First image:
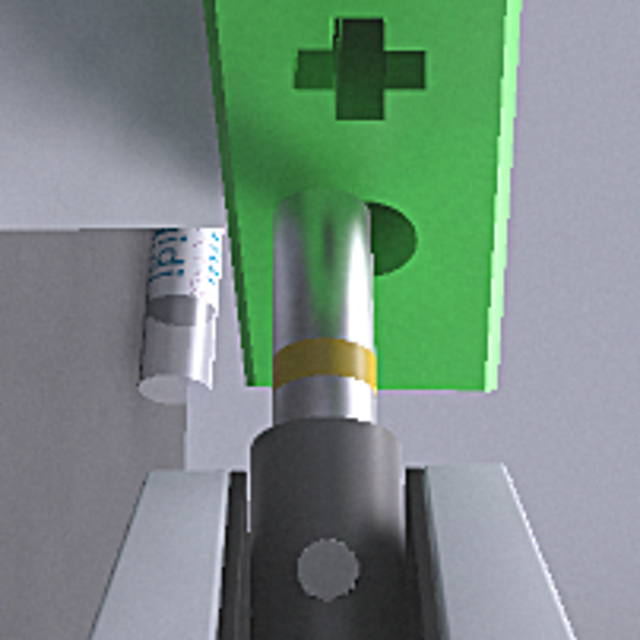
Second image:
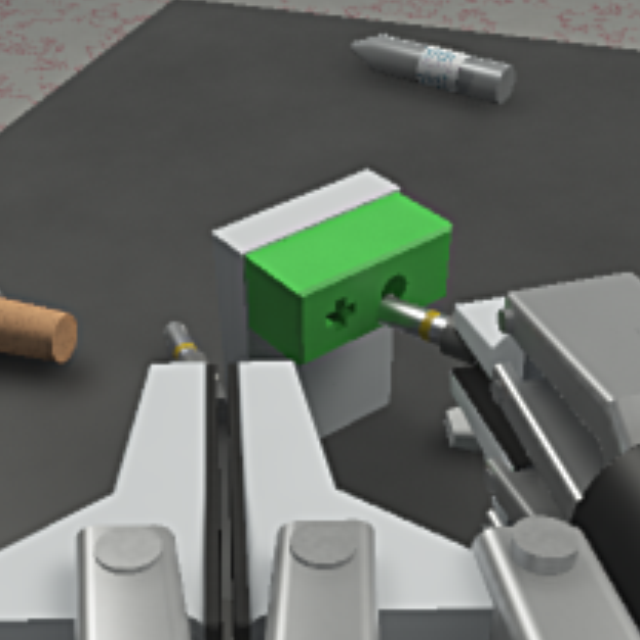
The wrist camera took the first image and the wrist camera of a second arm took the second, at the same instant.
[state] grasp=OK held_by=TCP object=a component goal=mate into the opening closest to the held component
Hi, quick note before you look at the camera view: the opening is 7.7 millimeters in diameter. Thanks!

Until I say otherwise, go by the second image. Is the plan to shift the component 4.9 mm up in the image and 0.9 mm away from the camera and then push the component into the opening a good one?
Not yet. Tilt the component's tail end 12° down in the image and 7° toward the camera, pivoting on its tip. Then make that move, and push it straight in.
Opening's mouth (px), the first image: (363, 239)
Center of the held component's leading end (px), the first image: (320, 213)
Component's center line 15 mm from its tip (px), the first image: (324, 408)
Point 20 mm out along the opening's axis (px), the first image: (351, 461)
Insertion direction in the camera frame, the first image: [0.03, -0.84, 0.55]
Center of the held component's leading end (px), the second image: (384, 309)
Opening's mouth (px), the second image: (394, 289)
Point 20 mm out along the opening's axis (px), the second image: (455, 330)
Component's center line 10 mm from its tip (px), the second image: (421, 322)
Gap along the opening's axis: 1.6 mm
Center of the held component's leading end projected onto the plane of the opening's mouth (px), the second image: (380, 306)
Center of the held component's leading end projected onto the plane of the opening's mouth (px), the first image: (322, 197)
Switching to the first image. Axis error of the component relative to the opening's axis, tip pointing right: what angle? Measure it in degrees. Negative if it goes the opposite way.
-5
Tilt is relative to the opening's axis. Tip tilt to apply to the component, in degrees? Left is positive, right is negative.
-5°
